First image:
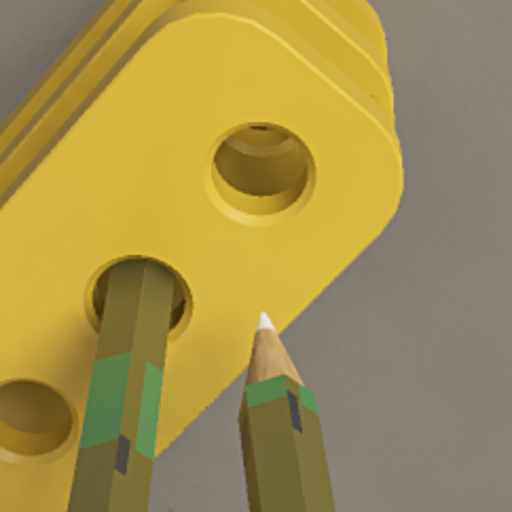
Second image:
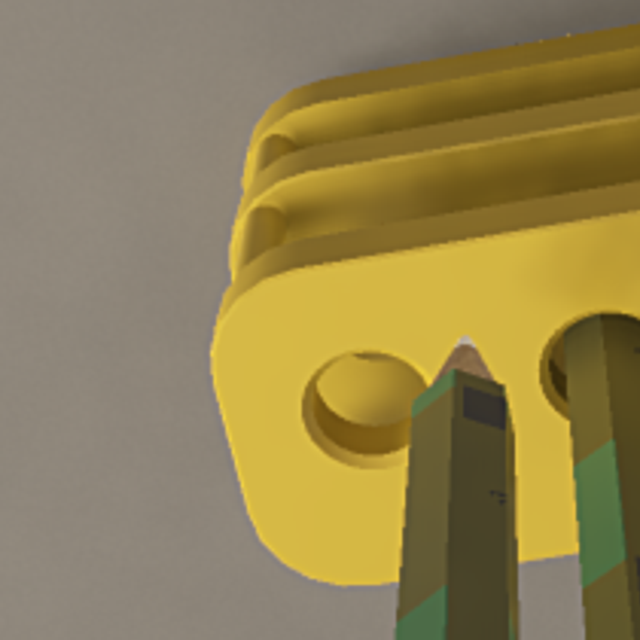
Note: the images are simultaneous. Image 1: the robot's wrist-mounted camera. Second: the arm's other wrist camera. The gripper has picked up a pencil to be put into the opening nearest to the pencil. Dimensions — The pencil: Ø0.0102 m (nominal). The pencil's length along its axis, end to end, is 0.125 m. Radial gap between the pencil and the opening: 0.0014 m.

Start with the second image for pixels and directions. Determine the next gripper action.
Swing the pencil's back end 8° farther from the camera, pivoting on its leading end. Move the pencil 9.6 mm left and 13.7 mm farther from the camera. Then guide it straight in.
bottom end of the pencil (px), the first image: (262, 315)
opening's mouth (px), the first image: (259, 175)
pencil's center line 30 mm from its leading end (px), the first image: (283, 455)
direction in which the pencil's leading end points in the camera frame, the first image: [-0.14, -0.63, 0.76]
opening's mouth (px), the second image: (371, 409)
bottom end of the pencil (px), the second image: (465, 340)
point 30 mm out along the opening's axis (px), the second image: (361, 570)
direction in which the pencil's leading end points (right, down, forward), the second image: [0.02, -0.30, 0.96]
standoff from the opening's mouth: 8.4 mm
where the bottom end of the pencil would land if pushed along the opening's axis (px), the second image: (465, 300)
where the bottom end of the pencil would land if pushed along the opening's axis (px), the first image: (263, 286)
